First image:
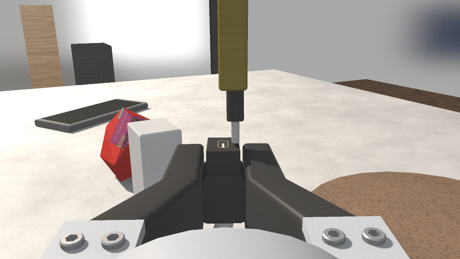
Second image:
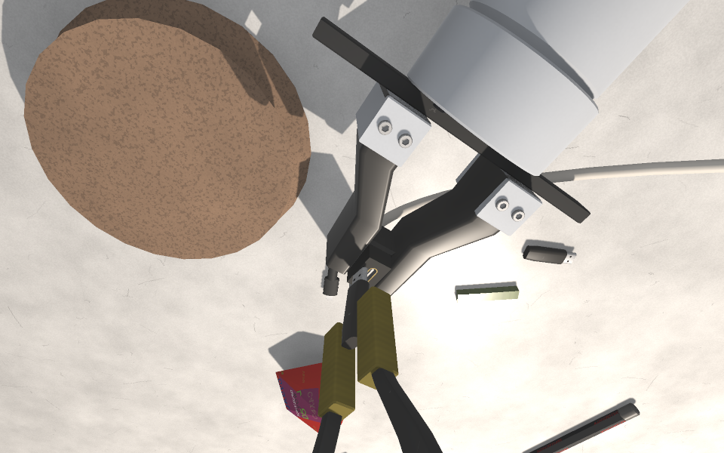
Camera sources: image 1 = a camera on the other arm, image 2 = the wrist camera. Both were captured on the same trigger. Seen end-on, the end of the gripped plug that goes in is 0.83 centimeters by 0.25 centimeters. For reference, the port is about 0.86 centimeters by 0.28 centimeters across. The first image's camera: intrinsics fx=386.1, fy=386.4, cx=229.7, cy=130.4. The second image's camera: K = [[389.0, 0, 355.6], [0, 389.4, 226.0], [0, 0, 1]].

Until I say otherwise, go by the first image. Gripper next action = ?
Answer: Swing the gripped plug's tail end 7.5° toward the viewer, pivoting on its leading end. Move the gripped plug 0.0040 m to the left. Then slide it straight in.

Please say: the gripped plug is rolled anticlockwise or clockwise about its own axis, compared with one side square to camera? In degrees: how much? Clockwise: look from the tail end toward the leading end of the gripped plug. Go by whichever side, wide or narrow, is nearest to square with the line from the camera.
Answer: anticlockwise, 0.7°
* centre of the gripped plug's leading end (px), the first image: [235, 141]
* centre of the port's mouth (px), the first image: [223, 143]
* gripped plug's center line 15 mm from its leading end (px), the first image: [235, 95]
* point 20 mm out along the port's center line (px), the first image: [222, 82]
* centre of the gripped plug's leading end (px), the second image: [360, 272]
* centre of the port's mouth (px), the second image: [368, 275]
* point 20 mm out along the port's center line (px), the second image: [368, 315]
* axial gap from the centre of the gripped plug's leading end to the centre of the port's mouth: 0.0007 m
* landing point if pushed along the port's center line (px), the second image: [360, 271]
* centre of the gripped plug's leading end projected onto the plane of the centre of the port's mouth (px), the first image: [235, 143]

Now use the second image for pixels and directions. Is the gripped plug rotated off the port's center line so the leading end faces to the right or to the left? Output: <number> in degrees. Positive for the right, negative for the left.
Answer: 4.0

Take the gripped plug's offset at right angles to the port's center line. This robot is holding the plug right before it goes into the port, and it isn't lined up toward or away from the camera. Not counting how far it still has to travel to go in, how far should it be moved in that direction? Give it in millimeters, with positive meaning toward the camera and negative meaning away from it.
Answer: -2.3 mm

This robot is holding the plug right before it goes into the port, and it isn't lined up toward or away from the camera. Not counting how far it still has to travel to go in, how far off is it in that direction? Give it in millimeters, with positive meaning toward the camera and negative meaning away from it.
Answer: +2.3 mm
